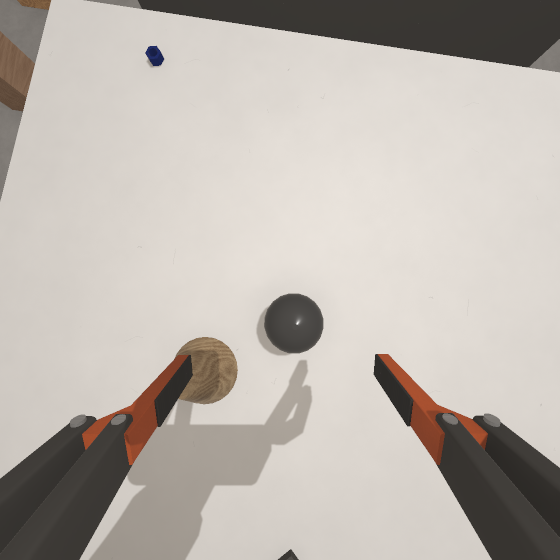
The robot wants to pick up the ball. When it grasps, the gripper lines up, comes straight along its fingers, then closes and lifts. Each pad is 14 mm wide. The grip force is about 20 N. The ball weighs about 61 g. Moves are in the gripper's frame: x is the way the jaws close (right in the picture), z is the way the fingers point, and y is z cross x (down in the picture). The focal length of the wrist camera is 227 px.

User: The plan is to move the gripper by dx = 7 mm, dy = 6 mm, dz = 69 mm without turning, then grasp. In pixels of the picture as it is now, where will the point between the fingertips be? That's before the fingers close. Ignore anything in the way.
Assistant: (290, 327)

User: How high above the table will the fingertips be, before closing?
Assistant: 49 mm

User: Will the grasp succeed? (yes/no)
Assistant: no

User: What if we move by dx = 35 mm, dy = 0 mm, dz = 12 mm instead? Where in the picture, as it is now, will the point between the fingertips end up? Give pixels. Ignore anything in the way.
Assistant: (336, 353)

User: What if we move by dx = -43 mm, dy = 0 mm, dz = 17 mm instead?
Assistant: (217, 350)
